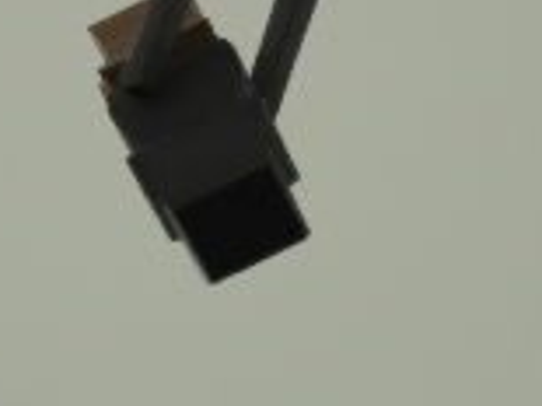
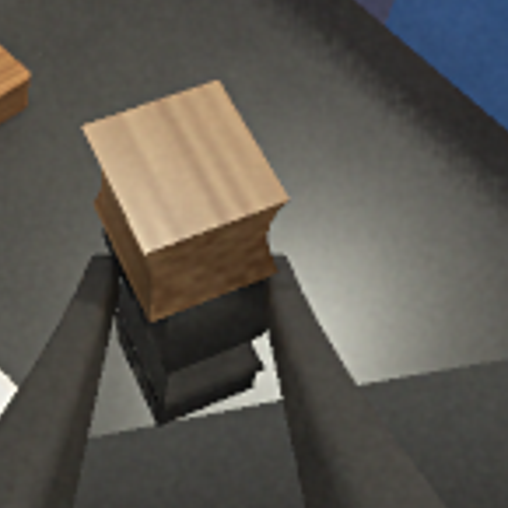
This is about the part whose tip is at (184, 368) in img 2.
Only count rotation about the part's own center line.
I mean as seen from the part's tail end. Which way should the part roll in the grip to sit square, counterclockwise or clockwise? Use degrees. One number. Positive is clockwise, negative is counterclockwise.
24
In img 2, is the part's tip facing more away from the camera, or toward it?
away
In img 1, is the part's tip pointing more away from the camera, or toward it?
toward
